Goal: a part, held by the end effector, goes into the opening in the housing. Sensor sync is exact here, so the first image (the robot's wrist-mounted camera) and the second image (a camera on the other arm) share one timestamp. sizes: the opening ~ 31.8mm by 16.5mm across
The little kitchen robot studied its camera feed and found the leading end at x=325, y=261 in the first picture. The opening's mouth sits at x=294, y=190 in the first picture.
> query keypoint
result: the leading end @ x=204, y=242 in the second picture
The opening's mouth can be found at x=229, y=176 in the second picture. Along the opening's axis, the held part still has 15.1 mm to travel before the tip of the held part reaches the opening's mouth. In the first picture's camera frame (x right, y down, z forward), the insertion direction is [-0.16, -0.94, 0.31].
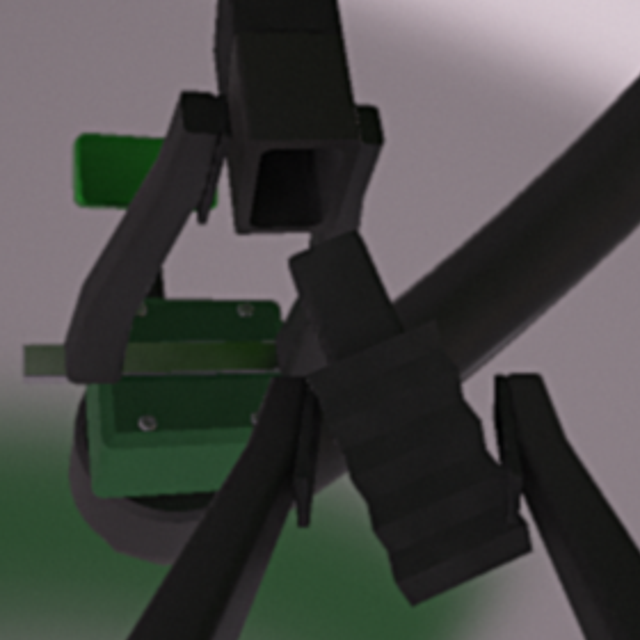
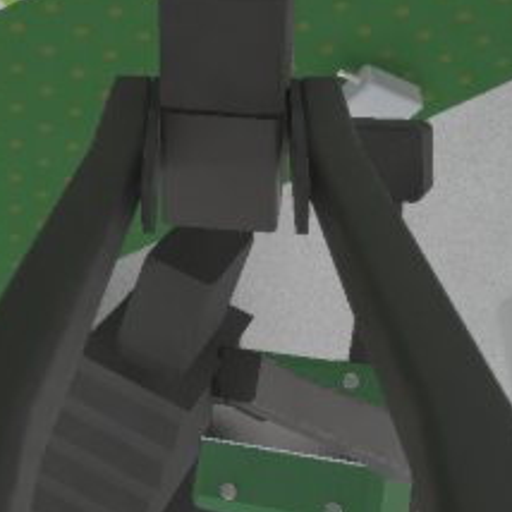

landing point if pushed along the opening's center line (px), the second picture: x=204, y=181

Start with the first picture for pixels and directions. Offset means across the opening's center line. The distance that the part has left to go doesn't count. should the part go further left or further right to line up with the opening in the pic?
further left
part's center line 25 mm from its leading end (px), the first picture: x=374, y=371

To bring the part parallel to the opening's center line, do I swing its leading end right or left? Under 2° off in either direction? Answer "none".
right

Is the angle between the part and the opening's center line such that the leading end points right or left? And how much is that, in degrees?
15.3° left
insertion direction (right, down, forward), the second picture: [0.01, -0.90, -0.44]

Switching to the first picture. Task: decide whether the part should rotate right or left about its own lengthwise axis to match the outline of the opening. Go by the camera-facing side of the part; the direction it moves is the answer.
right

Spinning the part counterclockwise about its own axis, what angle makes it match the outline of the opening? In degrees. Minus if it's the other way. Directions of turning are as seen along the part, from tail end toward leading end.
-14.2
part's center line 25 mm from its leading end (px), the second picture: x=168, y=339
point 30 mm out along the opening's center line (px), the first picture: x=313, y=324
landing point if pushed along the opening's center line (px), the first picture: x=315, y=196

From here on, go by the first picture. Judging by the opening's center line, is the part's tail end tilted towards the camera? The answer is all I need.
no

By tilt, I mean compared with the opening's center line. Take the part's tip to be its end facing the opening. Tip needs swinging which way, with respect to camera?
Away from the camera.
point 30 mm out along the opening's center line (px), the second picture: x=227, y=294
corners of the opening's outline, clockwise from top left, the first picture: x=261, y=148, x=346, y=147, x=322, y=226, x=247, y=228

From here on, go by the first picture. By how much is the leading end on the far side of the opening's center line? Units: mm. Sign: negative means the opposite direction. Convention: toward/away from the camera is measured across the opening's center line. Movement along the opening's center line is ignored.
3

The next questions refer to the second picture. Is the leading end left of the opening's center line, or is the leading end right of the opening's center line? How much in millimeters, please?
5 mm left

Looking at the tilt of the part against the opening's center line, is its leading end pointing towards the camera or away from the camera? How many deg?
5.7° away

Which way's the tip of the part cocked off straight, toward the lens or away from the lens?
Away
